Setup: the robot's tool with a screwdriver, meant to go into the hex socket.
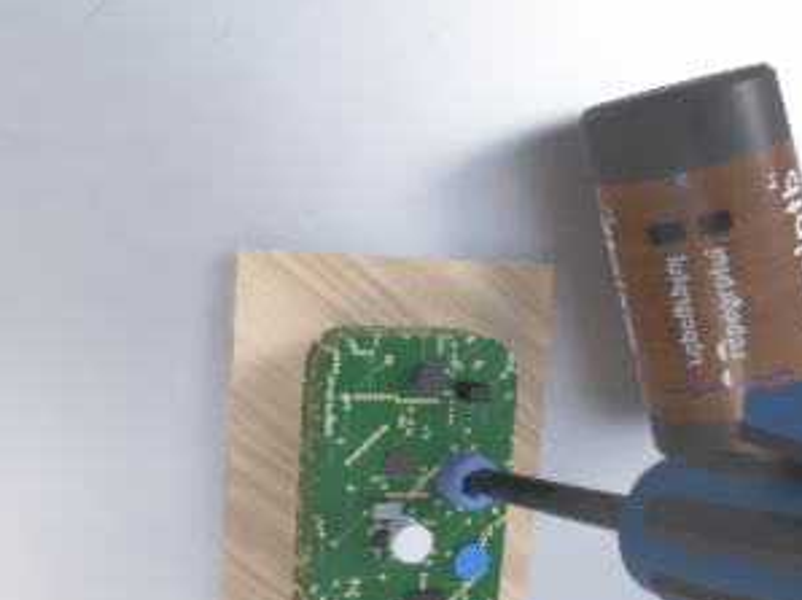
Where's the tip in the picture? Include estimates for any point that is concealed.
(481, 481)
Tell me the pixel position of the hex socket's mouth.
(475, 484)
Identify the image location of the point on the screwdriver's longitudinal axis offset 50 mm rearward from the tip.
(615, 512)
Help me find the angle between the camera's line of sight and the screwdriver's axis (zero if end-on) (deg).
24°
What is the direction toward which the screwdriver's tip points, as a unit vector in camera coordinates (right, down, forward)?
[-0.25, 0.16, 0.95]
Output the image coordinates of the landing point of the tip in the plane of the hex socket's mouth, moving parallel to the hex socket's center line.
(476, 477)
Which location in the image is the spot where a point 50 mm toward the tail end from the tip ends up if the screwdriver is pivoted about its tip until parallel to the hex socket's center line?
(611, 566)
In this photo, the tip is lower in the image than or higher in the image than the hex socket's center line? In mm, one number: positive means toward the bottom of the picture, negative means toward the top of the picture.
-1
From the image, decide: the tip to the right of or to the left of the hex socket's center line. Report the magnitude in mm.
0 mm
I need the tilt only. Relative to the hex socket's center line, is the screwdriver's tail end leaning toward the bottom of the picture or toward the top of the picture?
Up
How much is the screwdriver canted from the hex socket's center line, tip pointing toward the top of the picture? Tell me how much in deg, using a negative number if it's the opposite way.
-9
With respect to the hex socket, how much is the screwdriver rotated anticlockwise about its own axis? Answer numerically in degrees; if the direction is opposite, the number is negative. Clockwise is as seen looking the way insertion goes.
3
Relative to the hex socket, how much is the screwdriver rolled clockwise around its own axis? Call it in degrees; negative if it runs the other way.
-3
